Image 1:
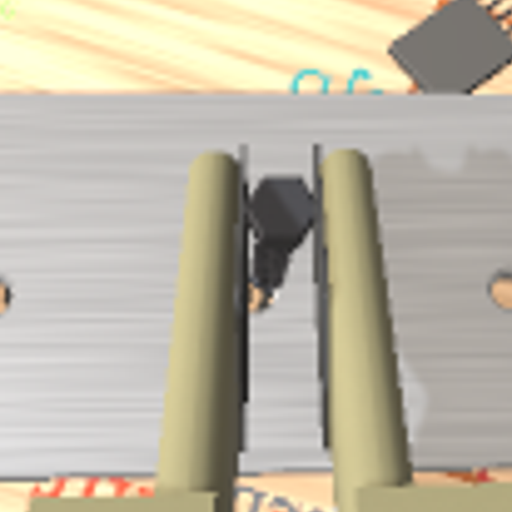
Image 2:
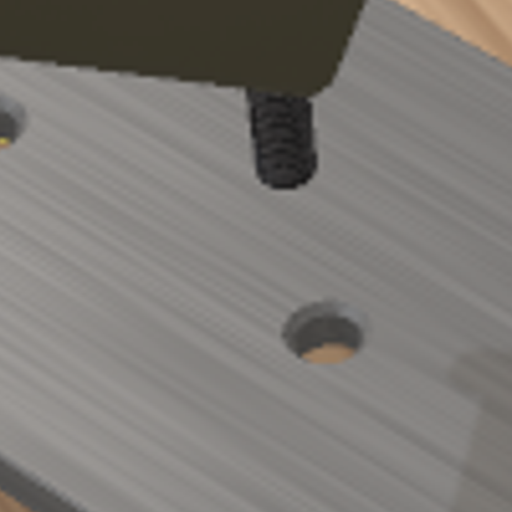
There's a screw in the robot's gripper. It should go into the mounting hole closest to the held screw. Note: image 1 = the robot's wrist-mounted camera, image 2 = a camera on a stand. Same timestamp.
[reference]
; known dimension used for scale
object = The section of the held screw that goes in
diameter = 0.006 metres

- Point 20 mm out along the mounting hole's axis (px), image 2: [313, 181]
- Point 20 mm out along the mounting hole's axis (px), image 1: [256, 258]
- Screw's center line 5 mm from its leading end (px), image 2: [282, 132]
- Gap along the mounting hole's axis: 26.2 mm
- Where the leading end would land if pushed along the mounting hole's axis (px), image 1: [265, 318]
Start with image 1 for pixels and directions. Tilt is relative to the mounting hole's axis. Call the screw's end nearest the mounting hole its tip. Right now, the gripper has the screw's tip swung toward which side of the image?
Left
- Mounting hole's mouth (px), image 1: [255, 292]
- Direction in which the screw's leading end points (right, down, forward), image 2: [0.08, 0.72, 0.69]
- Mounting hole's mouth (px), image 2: [327, 332]
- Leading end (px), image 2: [286, 169]
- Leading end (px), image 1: [267, 275]
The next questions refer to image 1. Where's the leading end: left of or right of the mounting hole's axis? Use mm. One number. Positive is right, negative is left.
1.9
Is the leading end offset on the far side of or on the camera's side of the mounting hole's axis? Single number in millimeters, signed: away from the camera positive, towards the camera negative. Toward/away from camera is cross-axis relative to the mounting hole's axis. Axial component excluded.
-4.8
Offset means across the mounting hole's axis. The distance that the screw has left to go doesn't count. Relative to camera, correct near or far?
Far
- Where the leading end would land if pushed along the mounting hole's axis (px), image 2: [305, 368]
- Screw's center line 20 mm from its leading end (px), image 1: [274, 243]
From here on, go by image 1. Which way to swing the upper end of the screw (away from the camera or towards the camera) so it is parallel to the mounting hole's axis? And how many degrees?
3° away
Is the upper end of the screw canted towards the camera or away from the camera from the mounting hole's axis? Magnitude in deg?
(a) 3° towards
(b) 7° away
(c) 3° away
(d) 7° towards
a
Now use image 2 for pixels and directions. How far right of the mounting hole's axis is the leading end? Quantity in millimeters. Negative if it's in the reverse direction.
-2.4
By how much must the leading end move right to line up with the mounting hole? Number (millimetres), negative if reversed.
2.4
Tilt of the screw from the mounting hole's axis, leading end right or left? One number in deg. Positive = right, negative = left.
1
